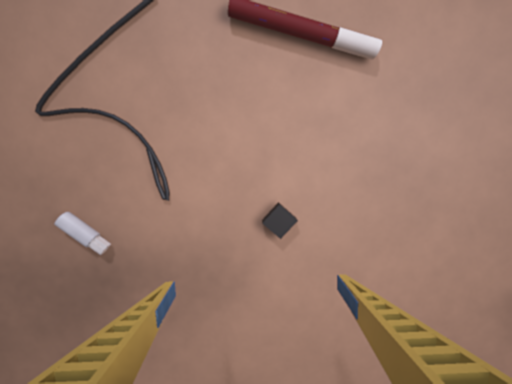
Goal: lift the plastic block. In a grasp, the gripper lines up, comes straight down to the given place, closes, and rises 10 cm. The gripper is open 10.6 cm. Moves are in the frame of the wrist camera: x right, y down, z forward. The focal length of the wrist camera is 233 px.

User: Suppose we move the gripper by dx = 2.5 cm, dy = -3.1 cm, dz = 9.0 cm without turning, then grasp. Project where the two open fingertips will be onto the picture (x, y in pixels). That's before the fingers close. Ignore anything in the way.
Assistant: [229, 223] and [330, 219]

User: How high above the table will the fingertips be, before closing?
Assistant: 0.6 cm

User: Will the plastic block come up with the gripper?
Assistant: Yes.
